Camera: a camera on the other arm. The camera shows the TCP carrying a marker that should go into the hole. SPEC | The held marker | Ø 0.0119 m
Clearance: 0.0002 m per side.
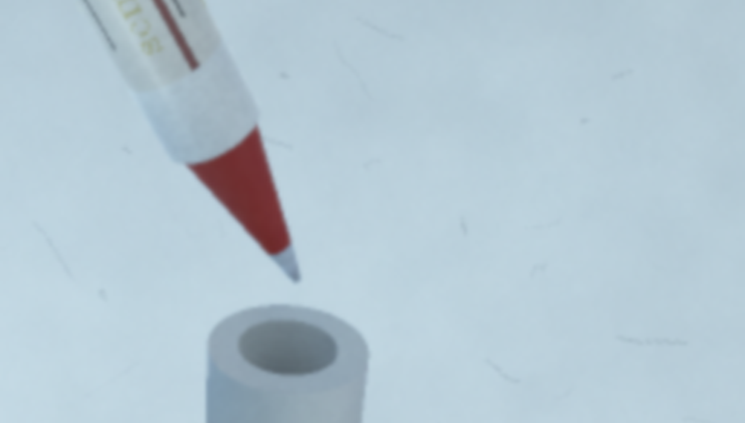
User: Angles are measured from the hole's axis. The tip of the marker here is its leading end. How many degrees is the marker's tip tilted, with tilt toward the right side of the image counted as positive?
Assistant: 26°
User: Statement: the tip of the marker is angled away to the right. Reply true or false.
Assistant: true
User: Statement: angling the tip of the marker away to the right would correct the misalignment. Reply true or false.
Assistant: false
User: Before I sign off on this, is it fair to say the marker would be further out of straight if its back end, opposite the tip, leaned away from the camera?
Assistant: No
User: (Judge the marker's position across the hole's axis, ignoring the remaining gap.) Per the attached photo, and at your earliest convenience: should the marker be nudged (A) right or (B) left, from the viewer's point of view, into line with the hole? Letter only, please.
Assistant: B
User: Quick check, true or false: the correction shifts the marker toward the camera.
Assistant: True
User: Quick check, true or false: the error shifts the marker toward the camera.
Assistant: False
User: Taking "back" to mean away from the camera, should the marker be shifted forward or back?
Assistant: forward
